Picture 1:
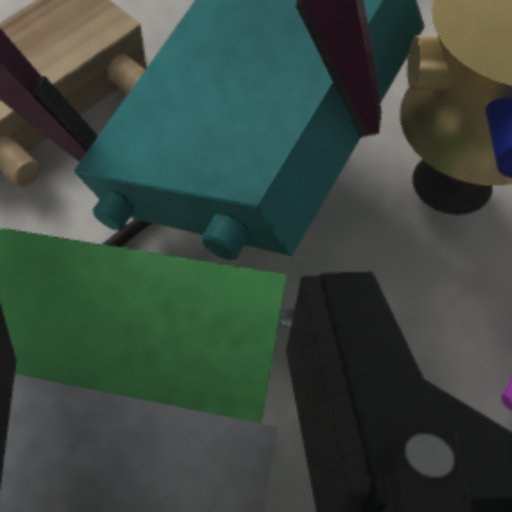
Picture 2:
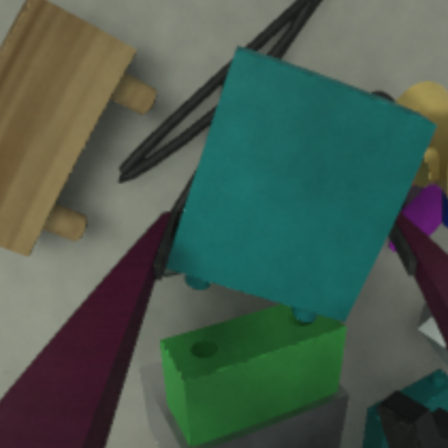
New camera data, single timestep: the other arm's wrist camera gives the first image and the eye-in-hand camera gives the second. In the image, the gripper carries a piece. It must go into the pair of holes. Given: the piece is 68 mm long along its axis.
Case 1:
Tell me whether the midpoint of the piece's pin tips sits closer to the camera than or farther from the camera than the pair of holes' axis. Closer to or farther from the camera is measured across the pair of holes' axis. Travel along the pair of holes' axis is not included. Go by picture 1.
Farther
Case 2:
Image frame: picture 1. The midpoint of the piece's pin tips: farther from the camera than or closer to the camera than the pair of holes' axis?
Farther
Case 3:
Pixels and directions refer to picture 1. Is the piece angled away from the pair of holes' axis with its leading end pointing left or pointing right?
Left
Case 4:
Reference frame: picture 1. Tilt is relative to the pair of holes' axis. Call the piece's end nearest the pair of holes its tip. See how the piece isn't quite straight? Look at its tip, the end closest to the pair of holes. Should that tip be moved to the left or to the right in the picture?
Right
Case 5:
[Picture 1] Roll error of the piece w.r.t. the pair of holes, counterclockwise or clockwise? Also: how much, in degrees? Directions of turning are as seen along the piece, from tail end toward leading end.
27.8 degrees clockwise
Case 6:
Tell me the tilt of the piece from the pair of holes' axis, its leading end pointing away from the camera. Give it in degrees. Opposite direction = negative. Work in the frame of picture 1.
10.7
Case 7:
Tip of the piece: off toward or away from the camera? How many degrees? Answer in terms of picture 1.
Away, 10.7°
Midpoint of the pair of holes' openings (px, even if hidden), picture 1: (144, 275)
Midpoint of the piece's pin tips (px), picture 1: (157, 234)
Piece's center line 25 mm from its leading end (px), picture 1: (217, 142)
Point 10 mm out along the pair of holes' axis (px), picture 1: (156, 233)
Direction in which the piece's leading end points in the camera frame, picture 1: [-0.51, 0.82, -0.26]
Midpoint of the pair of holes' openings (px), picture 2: (254, 333)
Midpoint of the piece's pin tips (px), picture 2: (250, 300)
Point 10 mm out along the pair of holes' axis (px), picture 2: (254, 306)
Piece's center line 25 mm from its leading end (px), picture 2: (280, 227)
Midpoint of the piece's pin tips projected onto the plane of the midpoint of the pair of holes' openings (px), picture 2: (250, 329)
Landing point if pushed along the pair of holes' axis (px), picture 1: (144, 281)
